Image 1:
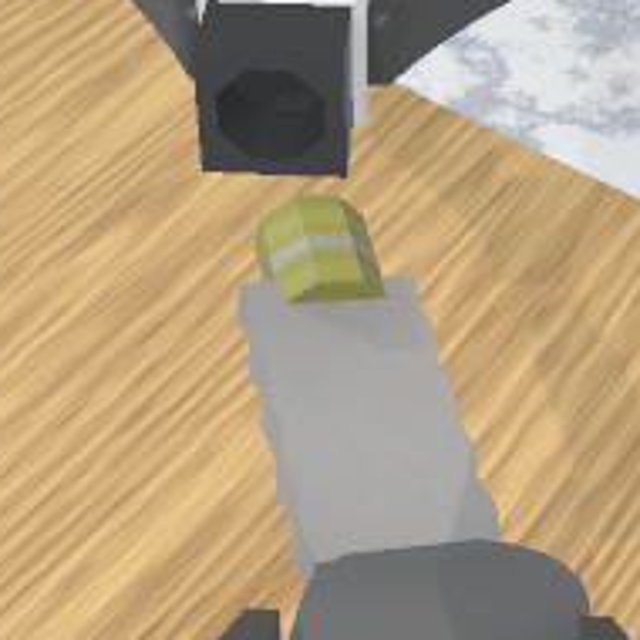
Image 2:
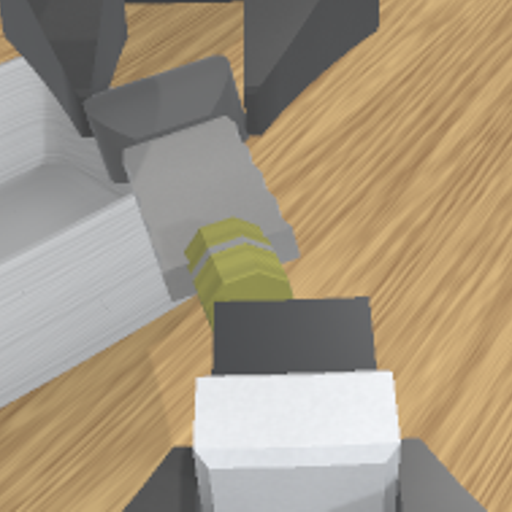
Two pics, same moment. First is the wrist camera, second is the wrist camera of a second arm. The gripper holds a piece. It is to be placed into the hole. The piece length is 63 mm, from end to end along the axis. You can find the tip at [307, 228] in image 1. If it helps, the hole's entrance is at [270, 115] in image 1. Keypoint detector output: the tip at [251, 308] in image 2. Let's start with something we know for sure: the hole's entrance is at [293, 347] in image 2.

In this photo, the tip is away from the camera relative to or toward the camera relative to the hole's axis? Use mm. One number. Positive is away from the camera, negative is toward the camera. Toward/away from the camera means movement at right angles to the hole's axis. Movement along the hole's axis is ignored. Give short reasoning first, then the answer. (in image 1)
Image 1: tip at [307, 228], hole at [270, 115]
Image 2: tip at [251, 308], hole at [293, 347]
Let g be the gap along the axis, d the offset away from image 1's camera, and s the offset to the right in image 1
s ≈ 6.4 mm
In image 1 it looks 11.9 mm out along the axis: 0.59 g + 0.81 d - 0.03 s = 11.9
In image 2 it looks 5.4 mm out along the axis: 0.77 g - 0.63 d - 0.11 s = 5.4
Solving: g = 12.6 mm, d = 5.7 mm
Answer: +5.7

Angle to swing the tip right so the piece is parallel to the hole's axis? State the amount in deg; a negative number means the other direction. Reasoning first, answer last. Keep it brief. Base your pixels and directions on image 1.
Tip at [307, 228]
50 mm back along its center line: [418, 611]
If it were straight, that would be at [259, 581]
The difference has a component of 166.4 px right
At about 11.22 px/mm, that's 166.4 / 11.22 = 14.8 mm
Its rear end leans asin(14.8 / 50) = 17° that way, so its tip points left
Answer: +17

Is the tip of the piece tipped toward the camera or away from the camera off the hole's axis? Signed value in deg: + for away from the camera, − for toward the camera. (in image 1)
-6
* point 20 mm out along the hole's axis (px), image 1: [250, 221]
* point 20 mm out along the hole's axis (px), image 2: [289, 235]
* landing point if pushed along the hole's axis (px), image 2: [251, 381]
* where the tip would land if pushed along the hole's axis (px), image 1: [317, 162]

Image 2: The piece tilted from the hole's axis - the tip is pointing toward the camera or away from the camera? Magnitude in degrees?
toward, 9°
